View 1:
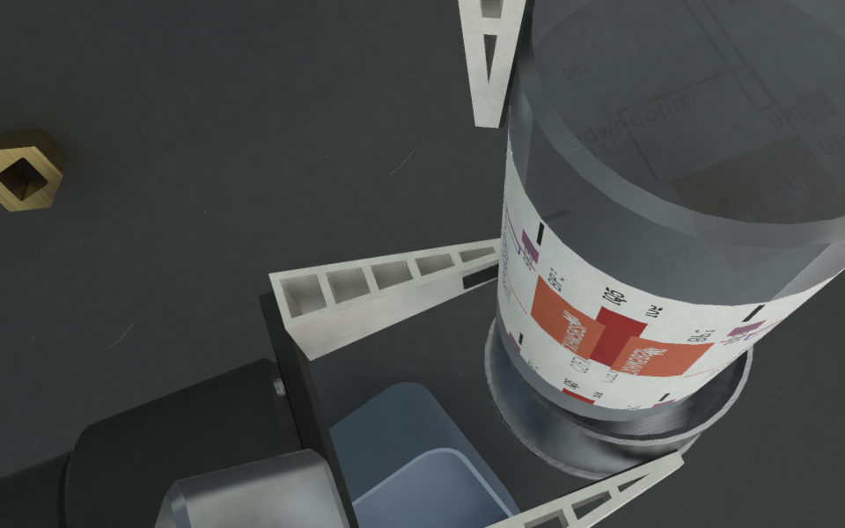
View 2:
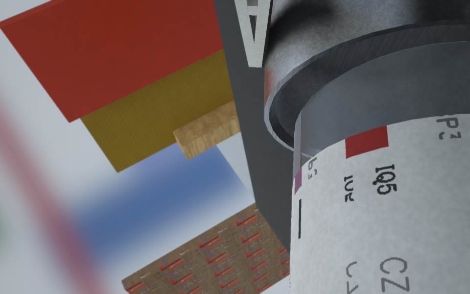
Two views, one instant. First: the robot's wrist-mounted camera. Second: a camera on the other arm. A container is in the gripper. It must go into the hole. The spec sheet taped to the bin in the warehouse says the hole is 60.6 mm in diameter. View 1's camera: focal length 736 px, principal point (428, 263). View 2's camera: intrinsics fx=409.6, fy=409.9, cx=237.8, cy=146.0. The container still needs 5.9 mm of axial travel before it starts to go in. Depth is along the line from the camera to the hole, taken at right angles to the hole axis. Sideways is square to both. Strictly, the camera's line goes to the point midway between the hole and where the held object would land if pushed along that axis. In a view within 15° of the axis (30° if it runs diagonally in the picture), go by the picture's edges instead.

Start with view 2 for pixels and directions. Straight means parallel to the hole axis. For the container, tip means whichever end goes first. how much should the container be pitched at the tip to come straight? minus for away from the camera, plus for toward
+6°

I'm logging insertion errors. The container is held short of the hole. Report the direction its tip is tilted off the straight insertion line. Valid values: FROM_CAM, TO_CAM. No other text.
FROM_CAM

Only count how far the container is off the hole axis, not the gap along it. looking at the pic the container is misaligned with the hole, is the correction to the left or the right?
to the left

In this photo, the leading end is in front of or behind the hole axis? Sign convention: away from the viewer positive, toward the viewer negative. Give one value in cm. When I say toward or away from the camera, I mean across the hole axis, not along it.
-0.41

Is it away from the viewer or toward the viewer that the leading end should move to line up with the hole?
away
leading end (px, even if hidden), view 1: (607, 311)
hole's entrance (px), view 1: (624, 319)
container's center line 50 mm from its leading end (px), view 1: (649, 227)
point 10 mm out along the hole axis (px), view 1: (634, 304)
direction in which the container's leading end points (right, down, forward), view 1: [0.06, 0.39, 0.92]
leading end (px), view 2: (423, 127)
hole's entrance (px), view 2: (402, 115)
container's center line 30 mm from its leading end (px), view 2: (444, 261)
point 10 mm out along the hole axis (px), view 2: (407, 153)
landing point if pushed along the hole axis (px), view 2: (419, 104)
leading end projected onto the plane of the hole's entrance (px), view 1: (602, 320)

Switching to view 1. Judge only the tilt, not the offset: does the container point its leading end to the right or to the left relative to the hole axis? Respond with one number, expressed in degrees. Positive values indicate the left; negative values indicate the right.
0
